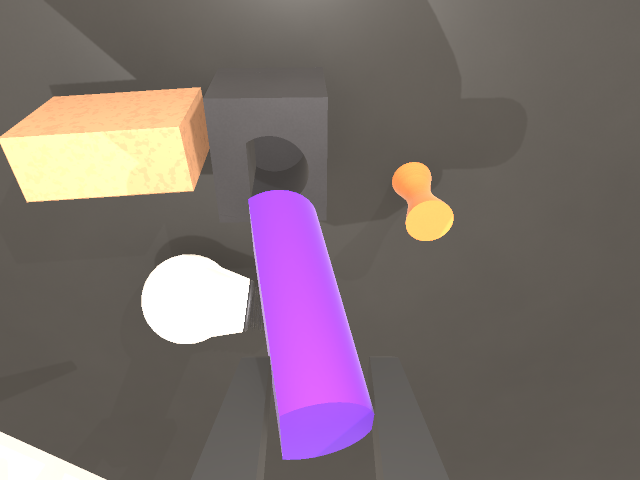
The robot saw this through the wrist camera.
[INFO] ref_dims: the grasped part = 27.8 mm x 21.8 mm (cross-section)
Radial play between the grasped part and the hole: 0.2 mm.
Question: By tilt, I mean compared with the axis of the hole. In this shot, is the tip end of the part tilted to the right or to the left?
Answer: It's tilted to the left.

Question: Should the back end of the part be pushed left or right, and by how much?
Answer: Left, 10°

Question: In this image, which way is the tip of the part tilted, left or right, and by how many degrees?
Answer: Left, 10 degrees

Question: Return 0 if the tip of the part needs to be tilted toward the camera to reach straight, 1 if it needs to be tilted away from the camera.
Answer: 1

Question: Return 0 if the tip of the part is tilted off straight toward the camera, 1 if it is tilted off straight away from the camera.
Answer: 0

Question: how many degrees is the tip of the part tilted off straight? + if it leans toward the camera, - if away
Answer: +10°

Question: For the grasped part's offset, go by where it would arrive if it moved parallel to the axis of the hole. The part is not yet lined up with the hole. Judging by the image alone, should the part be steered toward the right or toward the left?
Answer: Toward the left

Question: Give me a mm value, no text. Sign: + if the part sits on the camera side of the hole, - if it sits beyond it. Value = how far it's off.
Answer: -4.9

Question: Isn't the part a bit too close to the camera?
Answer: No
